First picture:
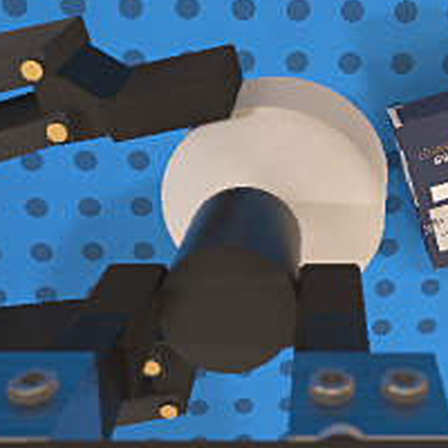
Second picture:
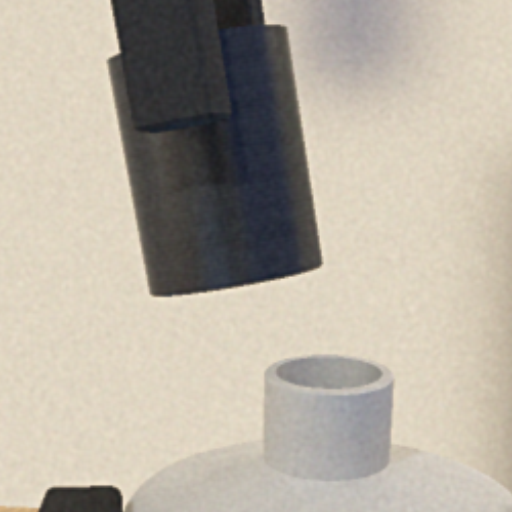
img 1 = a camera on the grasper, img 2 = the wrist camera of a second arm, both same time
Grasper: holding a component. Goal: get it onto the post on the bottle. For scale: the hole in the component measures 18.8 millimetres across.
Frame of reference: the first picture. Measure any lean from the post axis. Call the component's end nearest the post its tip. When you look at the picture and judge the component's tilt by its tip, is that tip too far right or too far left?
The tip is too far left.

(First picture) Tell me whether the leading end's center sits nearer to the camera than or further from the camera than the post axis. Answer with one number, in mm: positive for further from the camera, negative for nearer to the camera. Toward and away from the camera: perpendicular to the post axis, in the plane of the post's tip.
-12

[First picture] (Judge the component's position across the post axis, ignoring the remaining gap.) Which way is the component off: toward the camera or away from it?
Toward the camera, 12 mm.

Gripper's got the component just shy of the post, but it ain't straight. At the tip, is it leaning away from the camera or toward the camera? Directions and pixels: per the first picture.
Away

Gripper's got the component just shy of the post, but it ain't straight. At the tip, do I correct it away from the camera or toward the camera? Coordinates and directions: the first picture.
Toward
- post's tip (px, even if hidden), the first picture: (255, 259)
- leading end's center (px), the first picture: (245, 240)
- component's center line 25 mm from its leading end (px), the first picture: (230, 298)
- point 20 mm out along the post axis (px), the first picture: (236, 318)
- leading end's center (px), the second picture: (236, 280)
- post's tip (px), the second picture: (328, 372)
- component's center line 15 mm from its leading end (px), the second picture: (216, 162)
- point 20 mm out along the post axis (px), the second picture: (333, 217)
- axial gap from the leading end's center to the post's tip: 11 mm
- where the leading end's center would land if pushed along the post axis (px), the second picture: (236, 365)
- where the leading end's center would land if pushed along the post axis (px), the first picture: (256, 210)

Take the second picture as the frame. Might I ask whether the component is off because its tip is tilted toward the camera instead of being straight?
Yes
